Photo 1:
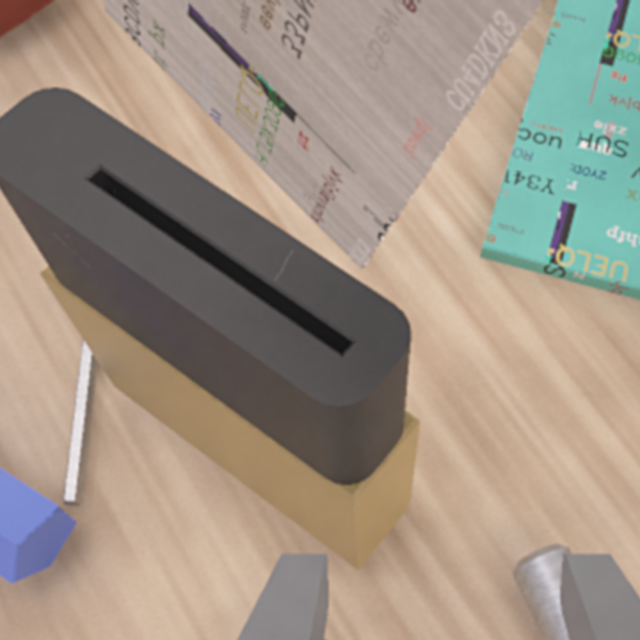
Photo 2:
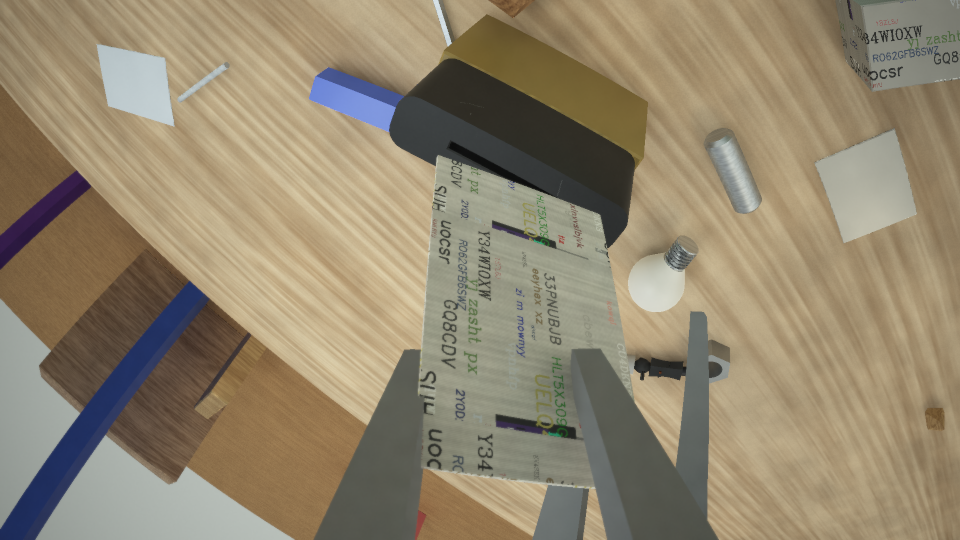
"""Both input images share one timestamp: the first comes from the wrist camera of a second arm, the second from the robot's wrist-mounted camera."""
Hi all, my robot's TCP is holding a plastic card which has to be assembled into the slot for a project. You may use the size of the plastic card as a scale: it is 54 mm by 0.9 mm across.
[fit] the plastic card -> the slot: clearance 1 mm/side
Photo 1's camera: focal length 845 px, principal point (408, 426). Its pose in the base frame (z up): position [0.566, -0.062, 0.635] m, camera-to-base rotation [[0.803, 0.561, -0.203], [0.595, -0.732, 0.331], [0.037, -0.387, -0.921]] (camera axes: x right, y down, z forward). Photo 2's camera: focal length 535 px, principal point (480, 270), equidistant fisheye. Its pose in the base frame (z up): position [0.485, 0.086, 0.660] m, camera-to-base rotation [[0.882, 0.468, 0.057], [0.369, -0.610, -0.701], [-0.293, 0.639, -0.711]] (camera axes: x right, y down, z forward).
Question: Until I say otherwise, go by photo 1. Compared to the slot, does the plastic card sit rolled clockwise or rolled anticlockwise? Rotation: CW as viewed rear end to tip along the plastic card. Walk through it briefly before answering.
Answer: Across its tip, its midline runs from (113, 17) to (356, 262)
Matched to the slot, that would run from (105, 23) to (363, 254)
So it's rolled about 4° clockwise
Answer: clockwise

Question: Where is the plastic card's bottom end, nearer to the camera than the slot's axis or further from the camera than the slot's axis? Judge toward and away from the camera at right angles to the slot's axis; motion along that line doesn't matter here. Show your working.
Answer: Photo 1: tip at (237, 141), slot at (215, 256)
Photo 2: tip at (523, 186), slot at (524, 185)
Let g be the gap along the axis, d the offset away from photo 1's camera, and s the offset to the right in photo 1
s ≈ 7.9 mm
In photo 1 it looks 15.6 mm out along the axis: 0.58 g + 0.81 d - 0.04 s = 15.6
In photo 2 it looks 0.4 mm out along the axis: 0.57 g - 0.56 d - 0.61 s = 0.4
Solving: g = 16.7 mm, d = 7.7 mm
Answer: further

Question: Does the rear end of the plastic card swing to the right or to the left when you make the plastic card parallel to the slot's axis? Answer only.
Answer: left

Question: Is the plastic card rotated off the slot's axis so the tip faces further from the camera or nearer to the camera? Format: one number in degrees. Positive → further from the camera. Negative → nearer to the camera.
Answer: 17

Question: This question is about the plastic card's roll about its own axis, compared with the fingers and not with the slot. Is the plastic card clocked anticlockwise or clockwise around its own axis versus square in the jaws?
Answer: clockwise
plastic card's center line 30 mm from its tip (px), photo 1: (259, 21)
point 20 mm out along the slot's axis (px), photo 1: (191, 177)
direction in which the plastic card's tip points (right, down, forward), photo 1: [-0.28, 0.16, 0.95]
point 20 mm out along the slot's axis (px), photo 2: (509, 219)
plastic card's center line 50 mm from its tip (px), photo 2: (534, 332)
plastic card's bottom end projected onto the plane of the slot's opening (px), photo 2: (535, 159)
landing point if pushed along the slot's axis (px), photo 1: (252, 209)

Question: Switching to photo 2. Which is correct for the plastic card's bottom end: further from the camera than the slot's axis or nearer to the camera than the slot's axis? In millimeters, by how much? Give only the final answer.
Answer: nearer, 11.0 mm

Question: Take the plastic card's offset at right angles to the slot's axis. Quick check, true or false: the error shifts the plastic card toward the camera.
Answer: True
